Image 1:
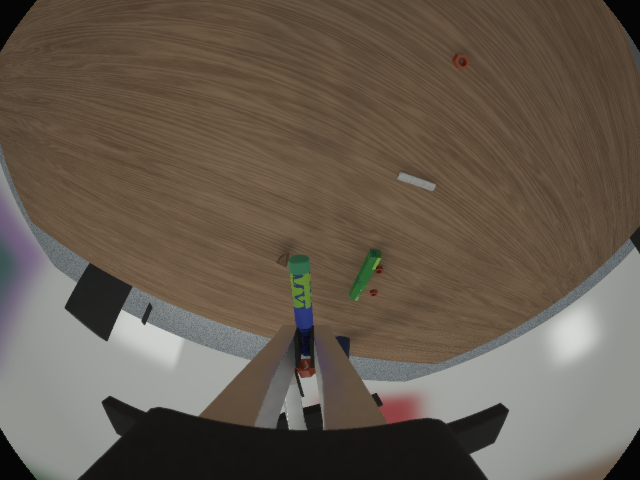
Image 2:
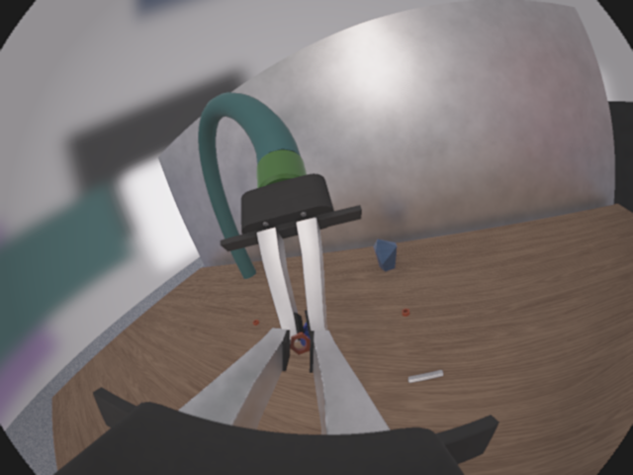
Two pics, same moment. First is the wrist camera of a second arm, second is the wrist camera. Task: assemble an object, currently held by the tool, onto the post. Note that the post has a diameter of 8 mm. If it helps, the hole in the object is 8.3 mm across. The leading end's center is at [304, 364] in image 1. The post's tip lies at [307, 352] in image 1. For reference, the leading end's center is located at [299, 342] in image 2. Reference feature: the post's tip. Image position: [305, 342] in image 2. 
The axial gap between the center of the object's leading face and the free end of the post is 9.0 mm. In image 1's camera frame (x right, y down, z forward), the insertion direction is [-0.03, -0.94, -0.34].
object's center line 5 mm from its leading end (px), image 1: [306, 369]
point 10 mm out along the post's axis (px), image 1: [308, 361]
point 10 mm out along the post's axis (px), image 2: [304, 347]
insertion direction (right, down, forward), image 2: [0.05, 0.11, 0.99]
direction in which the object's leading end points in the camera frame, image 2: [-0.16, 0.28, 0.95]
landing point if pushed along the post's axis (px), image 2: [301, 338]
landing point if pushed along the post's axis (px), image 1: [303, 356]
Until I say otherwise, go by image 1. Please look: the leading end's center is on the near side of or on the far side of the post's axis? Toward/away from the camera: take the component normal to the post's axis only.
near side
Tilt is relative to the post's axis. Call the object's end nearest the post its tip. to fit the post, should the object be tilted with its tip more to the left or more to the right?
right
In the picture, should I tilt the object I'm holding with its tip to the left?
No
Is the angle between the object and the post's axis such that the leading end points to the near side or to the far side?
far side
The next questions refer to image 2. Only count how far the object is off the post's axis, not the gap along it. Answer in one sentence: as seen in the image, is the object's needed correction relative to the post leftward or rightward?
Its needed correction is rightward.
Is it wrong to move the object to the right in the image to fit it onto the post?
No
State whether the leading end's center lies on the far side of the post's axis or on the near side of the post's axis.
near side
